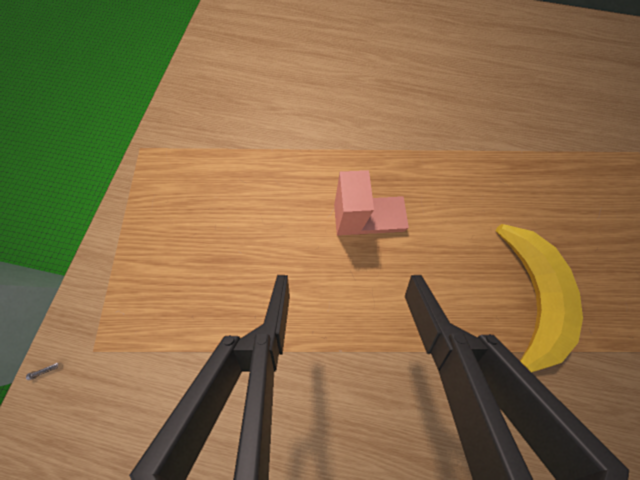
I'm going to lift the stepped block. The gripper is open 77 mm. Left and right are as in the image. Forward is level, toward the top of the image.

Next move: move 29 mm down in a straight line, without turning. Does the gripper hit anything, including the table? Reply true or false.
false
